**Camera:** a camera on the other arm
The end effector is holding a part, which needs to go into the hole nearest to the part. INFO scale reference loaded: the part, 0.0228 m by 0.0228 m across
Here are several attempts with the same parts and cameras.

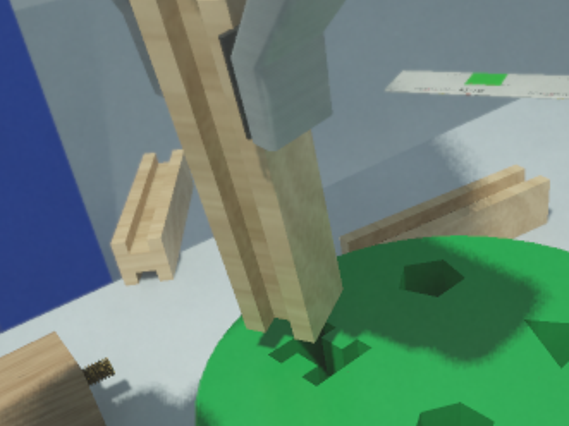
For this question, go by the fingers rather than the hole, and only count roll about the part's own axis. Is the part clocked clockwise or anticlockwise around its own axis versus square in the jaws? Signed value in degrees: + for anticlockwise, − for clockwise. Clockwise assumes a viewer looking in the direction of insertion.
24
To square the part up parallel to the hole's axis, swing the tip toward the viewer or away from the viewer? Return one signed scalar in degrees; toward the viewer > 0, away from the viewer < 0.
9
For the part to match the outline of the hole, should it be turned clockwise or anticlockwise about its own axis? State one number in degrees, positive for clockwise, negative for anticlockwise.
24
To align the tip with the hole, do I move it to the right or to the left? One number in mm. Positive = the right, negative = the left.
5.0
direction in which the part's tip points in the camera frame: [0.13, 0.67, 0.73]

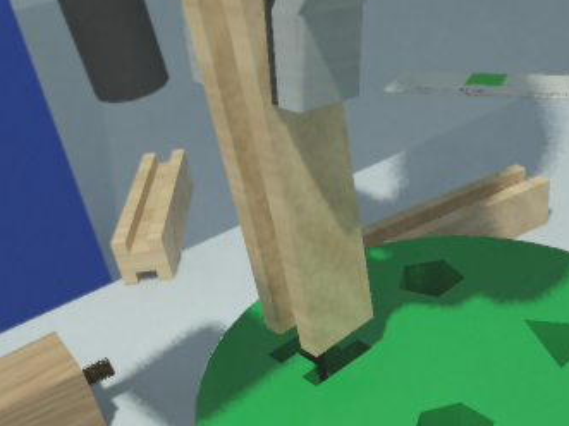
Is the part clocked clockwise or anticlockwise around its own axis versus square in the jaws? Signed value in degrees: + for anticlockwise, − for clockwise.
0
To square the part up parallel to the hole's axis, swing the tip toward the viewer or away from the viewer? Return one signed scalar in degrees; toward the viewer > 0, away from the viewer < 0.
0
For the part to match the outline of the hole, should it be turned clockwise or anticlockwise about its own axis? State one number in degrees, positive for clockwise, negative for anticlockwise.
0
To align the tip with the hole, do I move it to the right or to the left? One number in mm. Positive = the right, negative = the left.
-1.5
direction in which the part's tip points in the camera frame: [0.13, 0.78, 0.61]

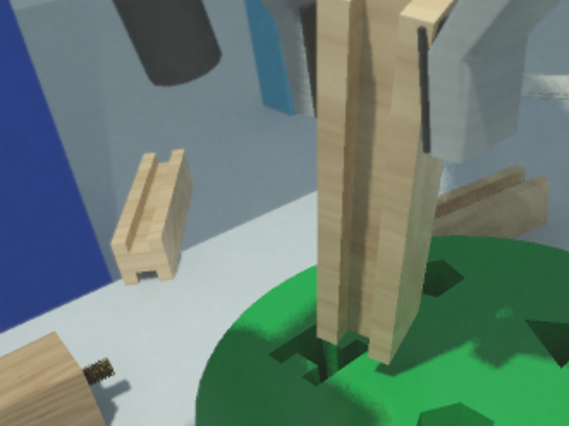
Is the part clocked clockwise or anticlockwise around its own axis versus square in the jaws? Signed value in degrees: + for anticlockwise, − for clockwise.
21
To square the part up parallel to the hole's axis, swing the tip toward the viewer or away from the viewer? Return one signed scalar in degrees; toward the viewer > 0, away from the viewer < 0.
14
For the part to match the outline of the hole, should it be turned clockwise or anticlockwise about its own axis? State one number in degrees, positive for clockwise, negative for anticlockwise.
21
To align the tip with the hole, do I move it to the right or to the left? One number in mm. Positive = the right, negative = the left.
-15.8
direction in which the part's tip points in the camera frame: [-0.04, 0.64, 0.77]
